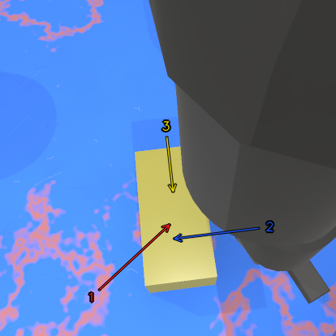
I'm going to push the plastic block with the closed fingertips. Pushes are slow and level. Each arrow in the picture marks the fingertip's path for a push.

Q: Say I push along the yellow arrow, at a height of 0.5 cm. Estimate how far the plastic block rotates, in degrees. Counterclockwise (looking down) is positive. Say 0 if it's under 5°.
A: 0
